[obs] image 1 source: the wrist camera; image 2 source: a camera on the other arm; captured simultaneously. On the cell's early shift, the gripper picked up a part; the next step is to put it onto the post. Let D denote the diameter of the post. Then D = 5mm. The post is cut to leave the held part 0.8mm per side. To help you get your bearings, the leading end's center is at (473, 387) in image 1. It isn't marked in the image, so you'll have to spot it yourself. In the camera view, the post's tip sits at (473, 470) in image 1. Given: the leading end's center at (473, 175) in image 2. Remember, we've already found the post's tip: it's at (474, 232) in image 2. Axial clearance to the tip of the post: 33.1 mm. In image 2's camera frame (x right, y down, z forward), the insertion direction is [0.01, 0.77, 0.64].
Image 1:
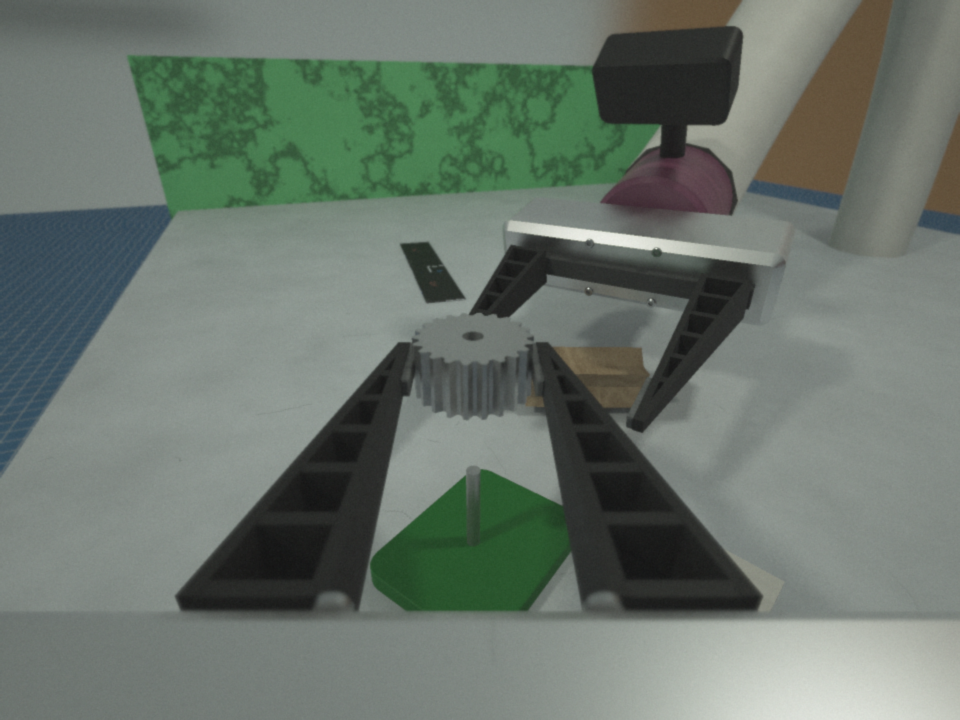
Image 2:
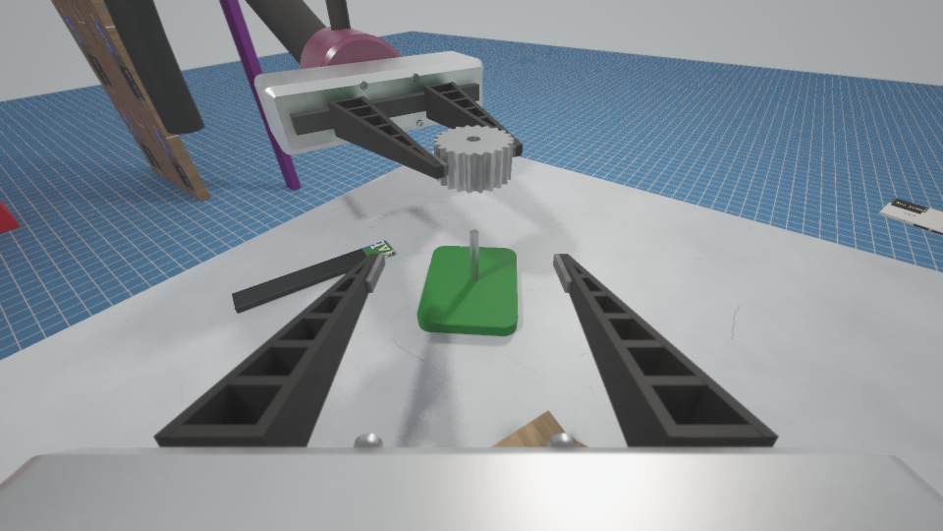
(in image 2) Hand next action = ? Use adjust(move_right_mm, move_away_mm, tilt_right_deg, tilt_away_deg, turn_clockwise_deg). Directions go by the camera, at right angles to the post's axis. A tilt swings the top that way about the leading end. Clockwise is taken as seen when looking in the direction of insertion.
adjust(0.0, 0.0, 0, 0, 0)
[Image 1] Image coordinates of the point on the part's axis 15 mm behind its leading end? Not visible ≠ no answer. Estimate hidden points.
(473, 344)
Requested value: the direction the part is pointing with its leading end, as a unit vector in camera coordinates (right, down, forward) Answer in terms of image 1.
[0.00, 0.89, 0.46]
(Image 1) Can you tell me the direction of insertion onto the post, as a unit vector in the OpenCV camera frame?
[0.00, 0.89, 0.46]
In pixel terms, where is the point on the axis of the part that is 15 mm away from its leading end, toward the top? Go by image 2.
(473, 144)
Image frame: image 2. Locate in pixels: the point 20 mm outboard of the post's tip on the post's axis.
(473, 199)
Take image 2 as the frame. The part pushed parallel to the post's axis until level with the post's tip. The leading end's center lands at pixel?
(474, 232)
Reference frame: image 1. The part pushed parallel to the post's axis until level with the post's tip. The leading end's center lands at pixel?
(473, 470)
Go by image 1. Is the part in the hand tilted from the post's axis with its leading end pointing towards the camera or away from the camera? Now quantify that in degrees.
0°
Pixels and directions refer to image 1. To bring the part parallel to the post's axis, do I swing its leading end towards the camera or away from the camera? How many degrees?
0°
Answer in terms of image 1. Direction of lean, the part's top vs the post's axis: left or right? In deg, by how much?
0°
